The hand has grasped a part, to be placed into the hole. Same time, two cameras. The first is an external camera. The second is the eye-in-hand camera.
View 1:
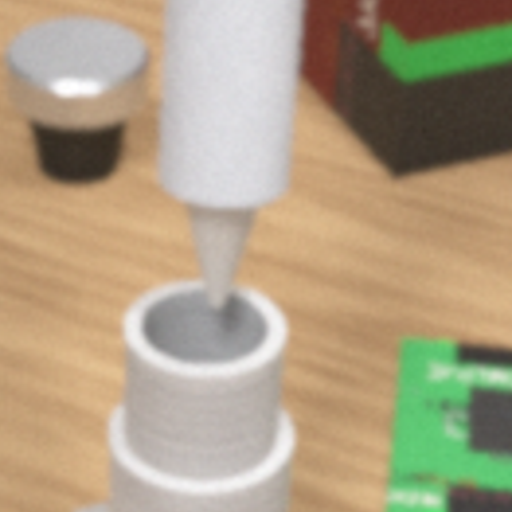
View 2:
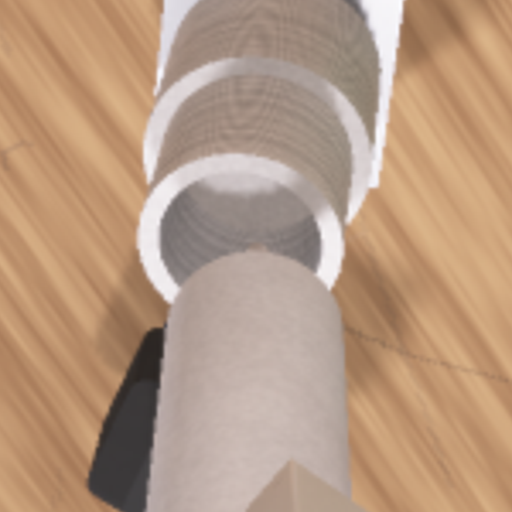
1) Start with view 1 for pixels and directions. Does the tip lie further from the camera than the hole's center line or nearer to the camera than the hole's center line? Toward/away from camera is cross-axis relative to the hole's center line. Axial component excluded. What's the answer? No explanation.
Further
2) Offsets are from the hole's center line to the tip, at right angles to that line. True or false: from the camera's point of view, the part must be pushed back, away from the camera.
False
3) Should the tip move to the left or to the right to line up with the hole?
Left
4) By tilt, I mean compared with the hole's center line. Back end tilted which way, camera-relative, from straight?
Away from the camera.
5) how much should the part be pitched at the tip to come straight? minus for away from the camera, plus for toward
-8°
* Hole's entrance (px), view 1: (205, 326)
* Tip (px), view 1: (216, 304)
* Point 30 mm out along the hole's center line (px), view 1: (212, 123)
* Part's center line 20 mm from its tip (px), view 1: (224, 159)
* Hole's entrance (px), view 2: (240, 244)
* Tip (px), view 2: (257, 252)
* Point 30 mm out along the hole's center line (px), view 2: (204, 422)
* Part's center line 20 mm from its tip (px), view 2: (254, 345)
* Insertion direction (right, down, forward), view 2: [0.10, -0.40, 0.91]
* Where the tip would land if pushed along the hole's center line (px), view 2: (259, 239)
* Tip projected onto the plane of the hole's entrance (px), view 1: (215, 319)
